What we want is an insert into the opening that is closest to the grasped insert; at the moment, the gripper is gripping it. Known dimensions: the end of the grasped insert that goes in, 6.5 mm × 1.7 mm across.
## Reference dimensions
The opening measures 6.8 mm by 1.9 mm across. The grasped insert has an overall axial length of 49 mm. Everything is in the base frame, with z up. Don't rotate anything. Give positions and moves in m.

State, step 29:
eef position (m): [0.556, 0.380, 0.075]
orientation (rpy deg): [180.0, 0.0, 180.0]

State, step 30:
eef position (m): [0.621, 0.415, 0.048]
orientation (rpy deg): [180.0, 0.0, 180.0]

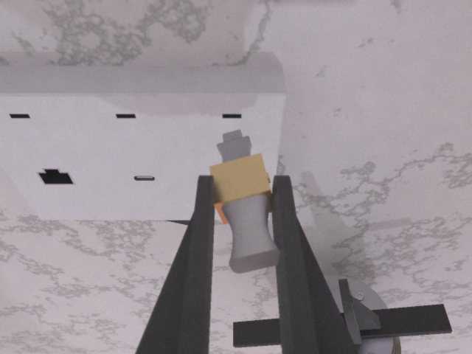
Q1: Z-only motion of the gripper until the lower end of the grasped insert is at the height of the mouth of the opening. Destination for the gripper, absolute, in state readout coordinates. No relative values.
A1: [0.621, 0.415, 0.041]
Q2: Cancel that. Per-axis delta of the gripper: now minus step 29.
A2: [0.065, 0.035, -0.027]
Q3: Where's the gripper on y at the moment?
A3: 0.415
